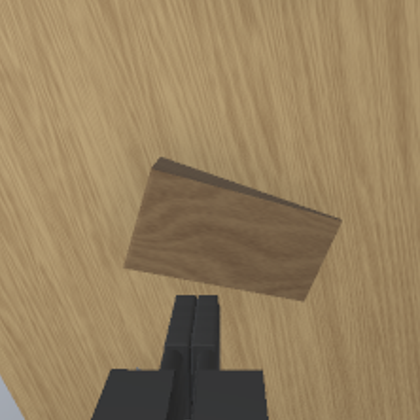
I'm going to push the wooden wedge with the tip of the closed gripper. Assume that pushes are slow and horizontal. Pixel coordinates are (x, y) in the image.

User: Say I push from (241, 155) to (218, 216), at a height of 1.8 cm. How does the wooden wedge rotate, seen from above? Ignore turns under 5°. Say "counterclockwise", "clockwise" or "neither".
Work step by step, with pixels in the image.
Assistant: In the image, it goes mostly down.
The center of mass is at (211, 230).
The push's line passes through the center of mass.
Pushing down, through the center of mass, slides it with almost no turn.
Answer: neither
